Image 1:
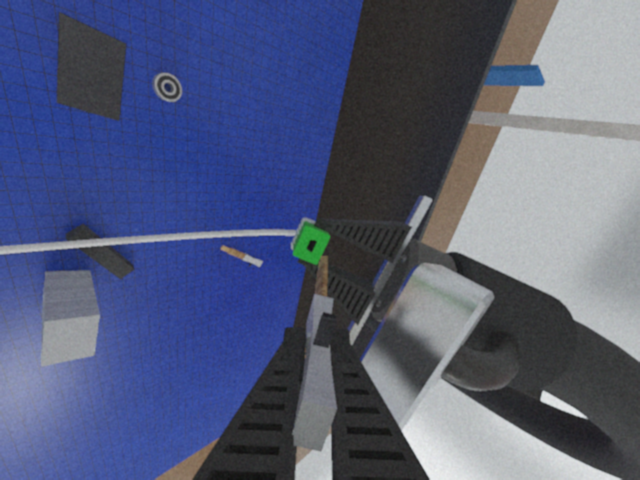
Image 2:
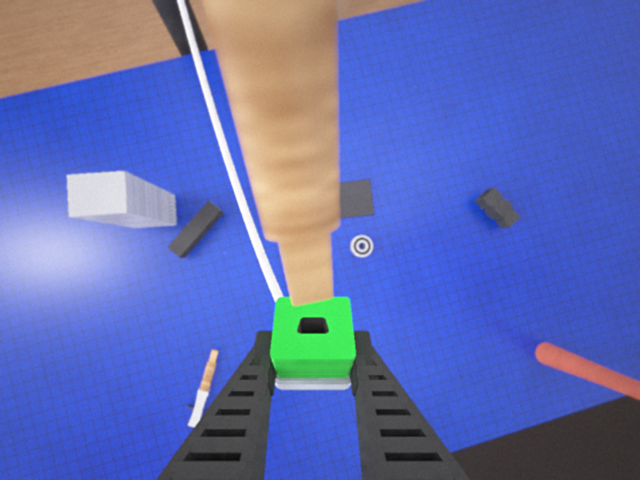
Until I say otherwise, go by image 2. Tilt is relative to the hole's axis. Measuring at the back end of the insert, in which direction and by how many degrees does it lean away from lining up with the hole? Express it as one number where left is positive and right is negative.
+5°
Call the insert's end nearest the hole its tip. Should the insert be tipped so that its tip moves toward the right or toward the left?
Its tip should move toward the left.
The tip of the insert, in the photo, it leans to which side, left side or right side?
right
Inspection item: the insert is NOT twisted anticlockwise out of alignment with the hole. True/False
False
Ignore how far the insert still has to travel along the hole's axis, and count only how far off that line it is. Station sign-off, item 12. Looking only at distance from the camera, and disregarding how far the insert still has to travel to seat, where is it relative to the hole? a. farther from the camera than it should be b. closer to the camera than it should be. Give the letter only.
b
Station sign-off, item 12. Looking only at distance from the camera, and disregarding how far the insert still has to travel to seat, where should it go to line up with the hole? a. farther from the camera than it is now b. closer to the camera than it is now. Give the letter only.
a
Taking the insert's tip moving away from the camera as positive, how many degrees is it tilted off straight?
-6°
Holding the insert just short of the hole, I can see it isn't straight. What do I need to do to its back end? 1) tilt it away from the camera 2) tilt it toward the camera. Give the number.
2
